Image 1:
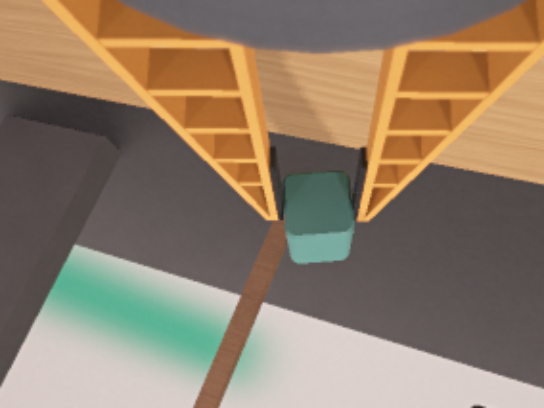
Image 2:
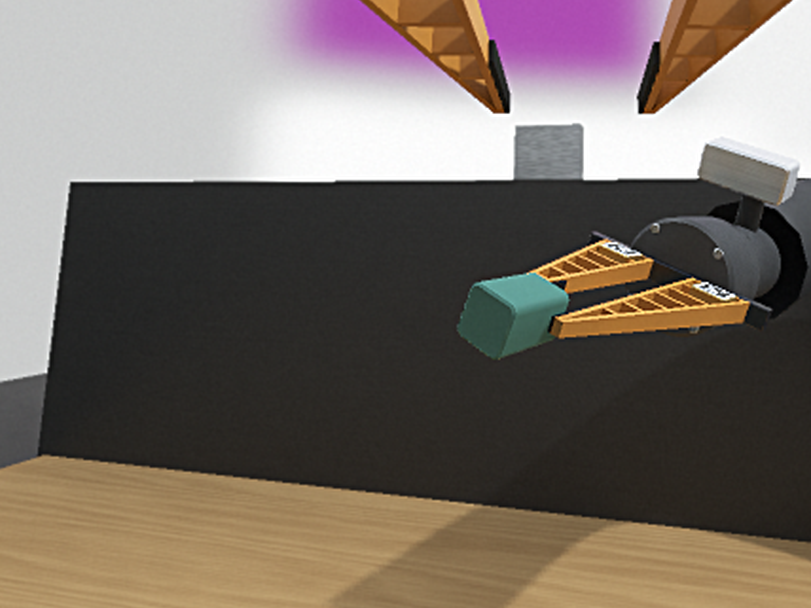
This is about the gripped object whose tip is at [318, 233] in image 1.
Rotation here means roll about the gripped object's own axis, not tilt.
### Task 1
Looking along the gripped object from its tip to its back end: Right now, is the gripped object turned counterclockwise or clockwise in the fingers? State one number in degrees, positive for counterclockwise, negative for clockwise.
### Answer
-5

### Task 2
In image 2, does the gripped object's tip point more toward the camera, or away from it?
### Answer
Toward

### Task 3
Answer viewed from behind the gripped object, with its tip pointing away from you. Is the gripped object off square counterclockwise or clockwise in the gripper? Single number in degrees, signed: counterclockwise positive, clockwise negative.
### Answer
+5
